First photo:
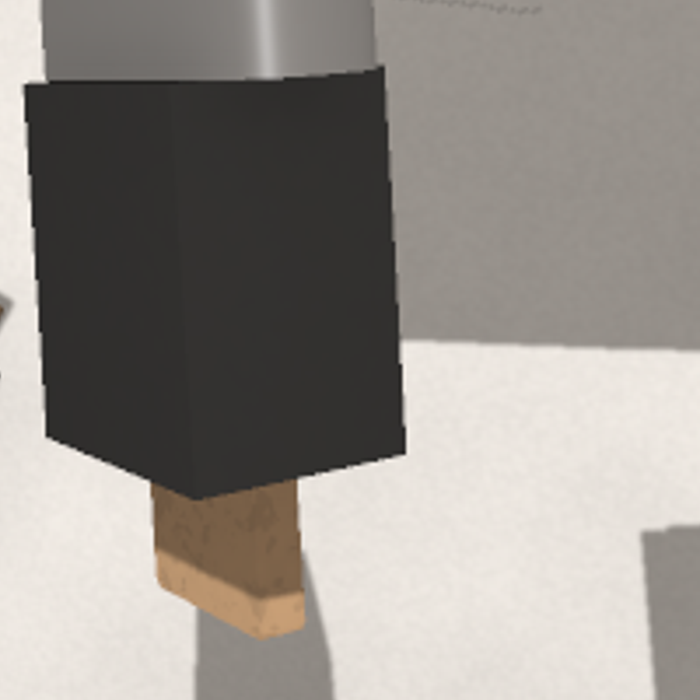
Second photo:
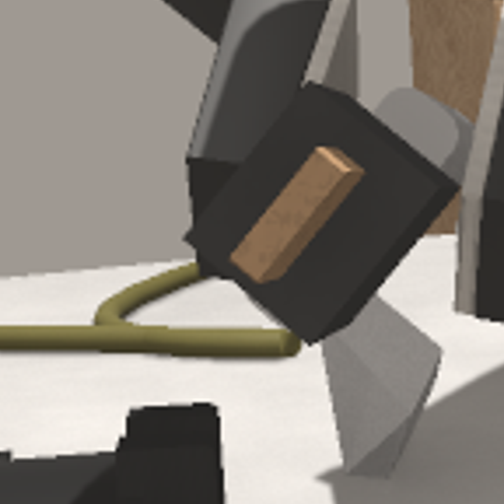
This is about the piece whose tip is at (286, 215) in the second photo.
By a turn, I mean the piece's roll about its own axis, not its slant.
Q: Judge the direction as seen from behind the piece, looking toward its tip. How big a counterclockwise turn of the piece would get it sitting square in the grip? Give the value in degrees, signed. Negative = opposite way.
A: -31
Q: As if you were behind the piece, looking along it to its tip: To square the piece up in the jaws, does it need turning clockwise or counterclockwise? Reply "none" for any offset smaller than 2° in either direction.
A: Clockwise
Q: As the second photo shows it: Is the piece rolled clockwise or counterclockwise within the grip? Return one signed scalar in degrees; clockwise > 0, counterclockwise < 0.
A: 31
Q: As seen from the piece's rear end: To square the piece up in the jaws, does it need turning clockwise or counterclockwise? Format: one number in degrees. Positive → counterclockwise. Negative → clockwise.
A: -31
